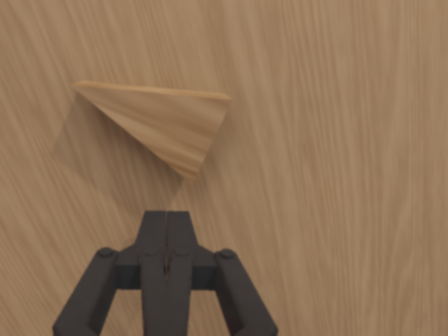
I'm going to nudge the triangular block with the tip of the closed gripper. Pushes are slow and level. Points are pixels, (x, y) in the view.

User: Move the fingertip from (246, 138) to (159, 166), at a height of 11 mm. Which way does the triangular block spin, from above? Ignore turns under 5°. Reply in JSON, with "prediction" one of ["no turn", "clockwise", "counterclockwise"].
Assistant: {"prediction": "clockwise"}
